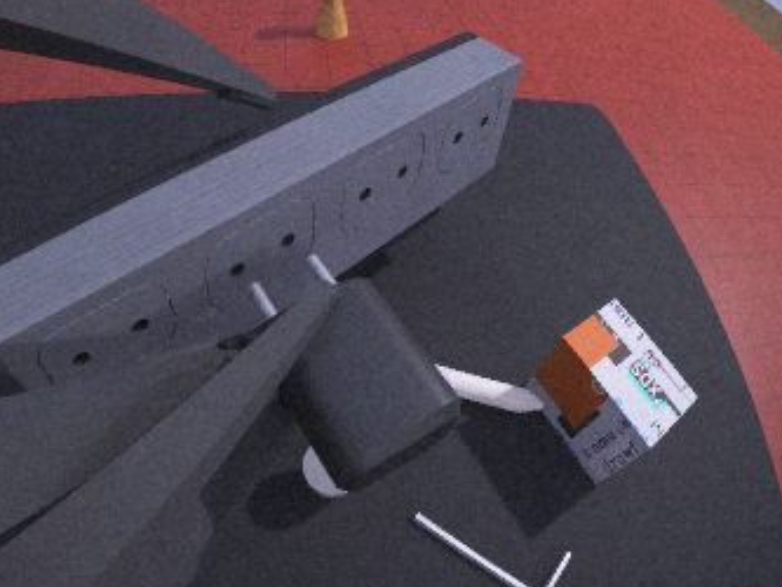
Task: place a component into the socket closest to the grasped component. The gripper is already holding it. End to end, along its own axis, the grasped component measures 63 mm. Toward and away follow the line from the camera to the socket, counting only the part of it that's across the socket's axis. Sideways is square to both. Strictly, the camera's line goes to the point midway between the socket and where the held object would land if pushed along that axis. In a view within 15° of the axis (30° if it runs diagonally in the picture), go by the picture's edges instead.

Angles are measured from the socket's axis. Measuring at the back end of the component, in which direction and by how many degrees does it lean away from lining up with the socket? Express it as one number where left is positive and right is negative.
+9°
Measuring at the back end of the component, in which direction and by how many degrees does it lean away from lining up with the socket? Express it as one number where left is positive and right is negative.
+9°
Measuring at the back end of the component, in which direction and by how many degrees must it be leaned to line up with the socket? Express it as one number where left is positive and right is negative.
-9°
